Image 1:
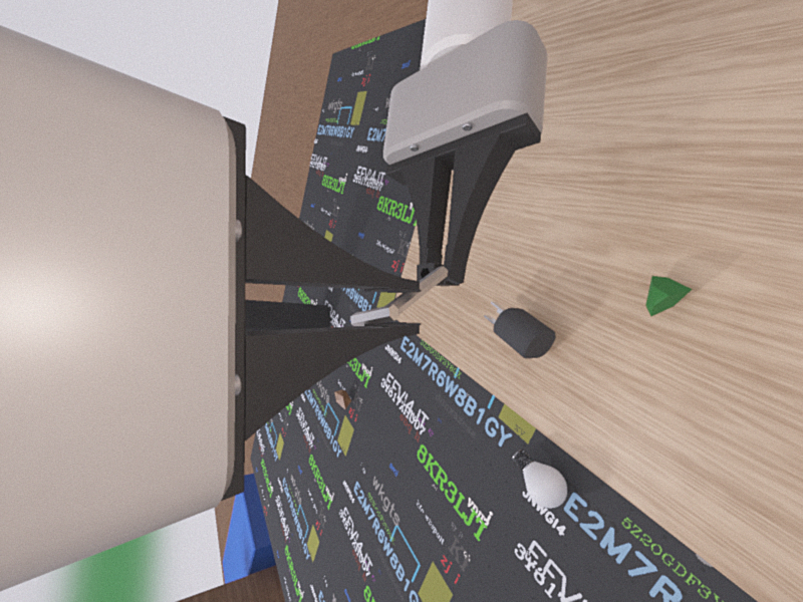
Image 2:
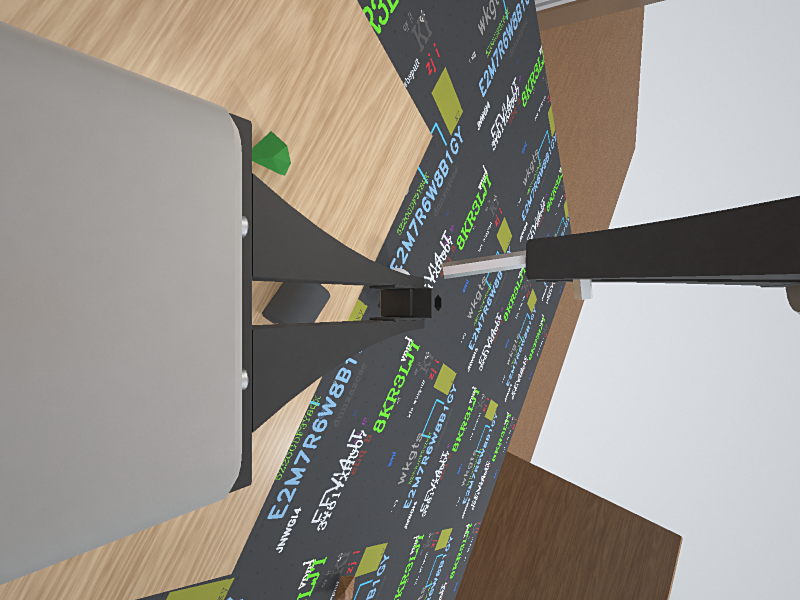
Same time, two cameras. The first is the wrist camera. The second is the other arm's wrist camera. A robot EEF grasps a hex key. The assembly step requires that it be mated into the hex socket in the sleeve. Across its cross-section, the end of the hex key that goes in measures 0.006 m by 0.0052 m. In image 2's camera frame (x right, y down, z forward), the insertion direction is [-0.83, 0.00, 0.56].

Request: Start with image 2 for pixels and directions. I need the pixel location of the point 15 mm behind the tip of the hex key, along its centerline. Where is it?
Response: (483, 265)
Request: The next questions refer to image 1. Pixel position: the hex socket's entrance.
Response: (425, 273)
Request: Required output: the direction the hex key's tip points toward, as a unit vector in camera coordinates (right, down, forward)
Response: [0.51, -0.39, 0.76]
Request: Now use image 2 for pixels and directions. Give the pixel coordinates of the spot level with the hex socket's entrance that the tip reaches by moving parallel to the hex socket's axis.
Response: (438, 271)
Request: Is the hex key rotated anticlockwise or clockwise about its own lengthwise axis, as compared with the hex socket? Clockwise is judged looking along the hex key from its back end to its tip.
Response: Anticlockwise
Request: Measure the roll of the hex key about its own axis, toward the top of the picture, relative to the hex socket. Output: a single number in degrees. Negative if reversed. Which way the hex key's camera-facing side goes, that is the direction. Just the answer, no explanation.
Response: -9
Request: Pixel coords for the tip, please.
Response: (442, 271)
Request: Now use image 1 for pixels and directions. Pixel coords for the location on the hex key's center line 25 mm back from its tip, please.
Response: (417, 291)
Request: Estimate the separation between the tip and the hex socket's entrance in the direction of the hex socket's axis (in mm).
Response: 1.9
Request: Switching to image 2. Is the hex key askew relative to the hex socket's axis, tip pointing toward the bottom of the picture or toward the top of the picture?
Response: Down
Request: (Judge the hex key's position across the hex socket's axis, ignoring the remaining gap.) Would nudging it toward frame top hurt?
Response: Yes
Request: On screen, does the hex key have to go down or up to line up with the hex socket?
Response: Down
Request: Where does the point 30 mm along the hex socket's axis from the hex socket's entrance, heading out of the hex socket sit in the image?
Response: (519, 302)
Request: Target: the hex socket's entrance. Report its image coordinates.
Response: (438, 302)
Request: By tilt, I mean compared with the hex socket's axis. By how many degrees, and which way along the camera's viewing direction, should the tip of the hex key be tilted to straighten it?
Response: 24° away from the camera
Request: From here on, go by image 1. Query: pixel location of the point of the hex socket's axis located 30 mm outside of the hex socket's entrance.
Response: (382, 268)
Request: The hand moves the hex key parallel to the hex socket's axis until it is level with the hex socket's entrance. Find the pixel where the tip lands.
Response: (444, 271)
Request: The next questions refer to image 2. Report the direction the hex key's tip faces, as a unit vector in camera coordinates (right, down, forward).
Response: [-0.98, 0.13, 0.17]
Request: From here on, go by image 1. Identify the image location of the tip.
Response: (442, 271)
